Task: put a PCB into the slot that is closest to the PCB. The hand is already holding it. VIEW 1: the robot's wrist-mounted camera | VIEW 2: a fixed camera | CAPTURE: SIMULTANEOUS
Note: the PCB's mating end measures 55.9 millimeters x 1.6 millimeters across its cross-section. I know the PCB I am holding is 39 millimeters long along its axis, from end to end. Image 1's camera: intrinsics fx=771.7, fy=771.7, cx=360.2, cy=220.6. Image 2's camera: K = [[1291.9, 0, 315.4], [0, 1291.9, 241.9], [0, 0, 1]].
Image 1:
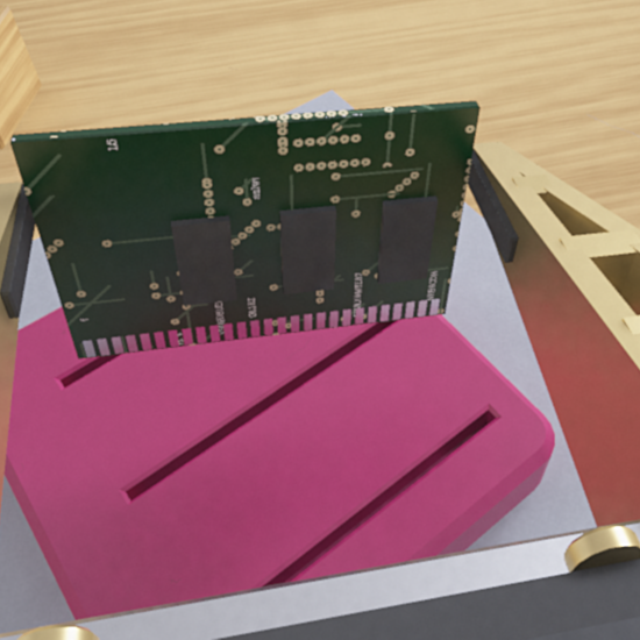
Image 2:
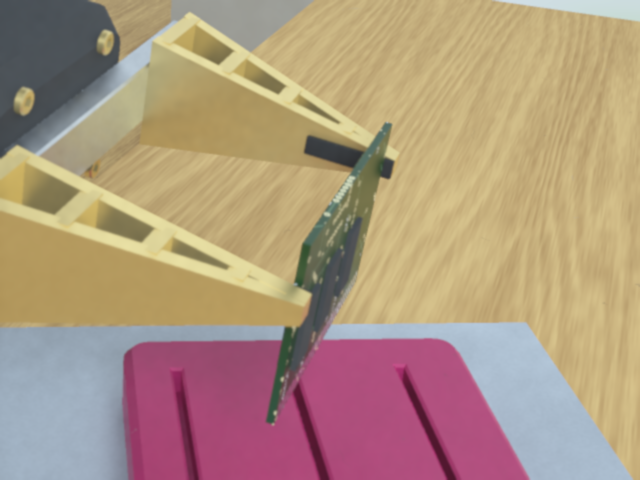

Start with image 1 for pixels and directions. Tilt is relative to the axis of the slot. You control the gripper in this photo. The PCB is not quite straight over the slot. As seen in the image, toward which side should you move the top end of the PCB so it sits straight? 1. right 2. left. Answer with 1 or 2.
2
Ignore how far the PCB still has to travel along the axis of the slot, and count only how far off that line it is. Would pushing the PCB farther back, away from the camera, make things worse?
No
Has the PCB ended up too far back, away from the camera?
No
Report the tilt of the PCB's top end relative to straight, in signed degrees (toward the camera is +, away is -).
-7°
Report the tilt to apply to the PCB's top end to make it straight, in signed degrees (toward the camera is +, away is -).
+7°
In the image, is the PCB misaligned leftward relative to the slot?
No
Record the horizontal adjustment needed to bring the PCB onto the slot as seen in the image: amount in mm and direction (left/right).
1.4 mm left
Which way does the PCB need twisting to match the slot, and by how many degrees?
Counterclockwise, 27°
